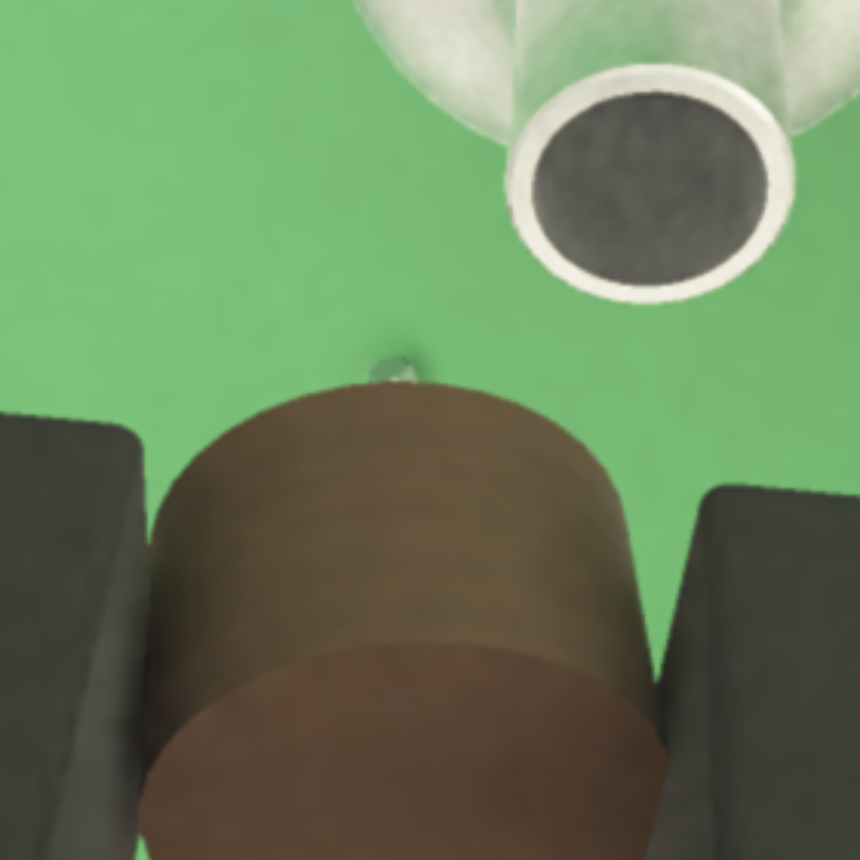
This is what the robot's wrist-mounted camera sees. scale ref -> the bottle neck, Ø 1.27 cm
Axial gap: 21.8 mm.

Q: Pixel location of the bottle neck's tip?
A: (649, 193)
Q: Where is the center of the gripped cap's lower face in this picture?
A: (389, 556)
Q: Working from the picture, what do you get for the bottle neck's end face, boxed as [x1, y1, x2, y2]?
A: [506, 67, 794, 306]
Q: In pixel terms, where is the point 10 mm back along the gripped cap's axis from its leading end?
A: (405, 766)
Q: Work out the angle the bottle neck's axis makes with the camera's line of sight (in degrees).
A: 36°
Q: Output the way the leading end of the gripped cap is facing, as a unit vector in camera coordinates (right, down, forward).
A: [-0.08, -0.75, 0.66]
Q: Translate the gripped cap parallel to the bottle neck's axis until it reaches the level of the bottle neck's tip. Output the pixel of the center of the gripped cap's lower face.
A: (426, 205)
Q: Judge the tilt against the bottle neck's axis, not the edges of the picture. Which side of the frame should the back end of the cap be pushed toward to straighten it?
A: Left
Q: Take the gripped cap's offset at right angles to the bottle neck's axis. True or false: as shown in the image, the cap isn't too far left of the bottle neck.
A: False
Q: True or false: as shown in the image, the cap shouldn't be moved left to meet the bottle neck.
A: True
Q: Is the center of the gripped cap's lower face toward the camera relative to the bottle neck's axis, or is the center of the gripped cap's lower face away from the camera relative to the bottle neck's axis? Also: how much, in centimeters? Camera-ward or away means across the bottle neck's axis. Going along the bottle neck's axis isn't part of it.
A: away, 0.1 cm
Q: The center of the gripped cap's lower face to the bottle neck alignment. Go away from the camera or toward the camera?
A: toward
